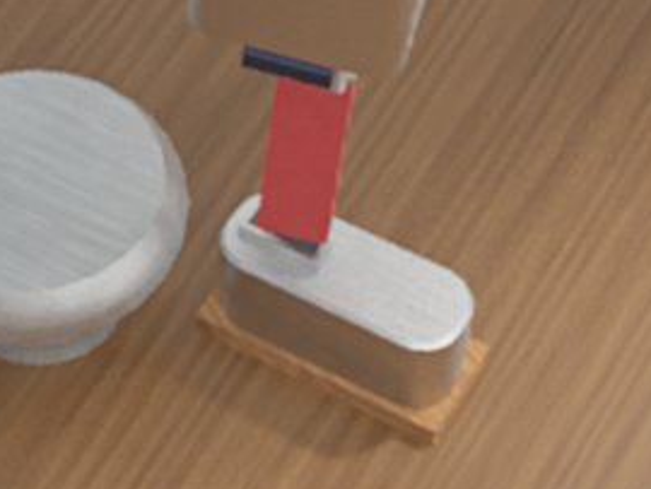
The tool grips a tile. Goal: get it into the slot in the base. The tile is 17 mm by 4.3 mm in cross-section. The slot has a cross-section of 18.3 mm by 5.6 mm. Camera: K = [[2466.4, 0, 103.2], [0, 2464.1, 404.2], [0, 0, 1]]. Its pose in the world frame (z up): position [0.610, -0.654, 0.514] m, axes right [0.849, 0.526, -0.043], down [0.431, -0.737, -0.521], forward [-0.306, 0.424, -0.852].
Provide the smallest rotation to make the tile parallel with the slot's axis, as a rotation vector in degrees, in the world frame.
[22, 5, 0]
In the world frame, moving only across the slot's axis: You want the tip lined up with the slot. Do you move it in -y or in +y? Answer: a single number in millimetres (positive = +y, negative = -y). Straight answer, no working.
1.9
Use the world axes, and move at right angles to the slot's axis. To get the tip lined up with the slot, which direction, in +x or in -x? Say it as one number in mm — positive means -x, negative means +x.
2.8
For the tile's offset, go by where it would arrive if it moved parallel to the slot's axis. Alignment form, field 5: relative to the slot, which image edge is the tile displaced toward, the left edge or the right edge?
Right edge
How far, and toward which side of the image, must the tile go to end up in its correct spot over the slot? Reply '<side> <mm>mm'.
left 1.6mm
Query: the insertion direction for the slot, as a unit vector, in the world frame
[0.00, 0.00, -1.00]
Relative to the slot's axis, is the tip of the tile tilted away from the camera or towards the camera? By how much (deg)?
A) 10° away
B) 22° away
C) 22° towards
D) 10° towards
C
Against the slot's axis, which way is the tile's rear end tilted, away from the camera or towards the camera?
Away
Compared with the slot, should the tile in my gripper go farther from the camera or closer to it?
It should go farther from the camera.
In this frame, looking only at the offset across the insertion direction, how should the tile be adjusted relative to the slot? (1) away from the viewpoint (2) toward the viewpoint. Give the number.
1
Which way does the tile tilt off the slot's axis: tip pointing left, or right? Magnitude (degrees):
6° left
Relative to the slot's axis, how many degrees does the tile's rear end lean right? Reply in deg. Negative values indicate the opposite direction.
6
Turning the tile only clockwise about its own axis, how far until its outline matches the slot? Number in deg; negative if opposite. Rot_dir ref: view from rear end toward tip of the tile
14
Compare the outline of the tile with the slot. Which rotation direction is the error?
Counterclockwise
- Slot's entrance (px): [286, 230]
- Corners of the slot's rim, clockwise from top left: [258, 206], [325, 237], [314, 254], [246, 222]
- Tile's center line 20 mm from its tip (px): [304, 159]
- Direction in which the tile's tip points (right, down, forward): [-0.08, 0.79, 0.60]
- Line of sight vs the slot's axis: 35°
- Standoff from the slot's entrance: 3.5 mm
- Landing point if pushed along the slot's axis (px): [292, 240]
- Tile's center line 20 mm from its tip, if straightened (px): [294, 180]
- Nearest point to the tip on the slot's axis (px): [286, 221]
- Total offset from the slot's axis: 3.3 mm
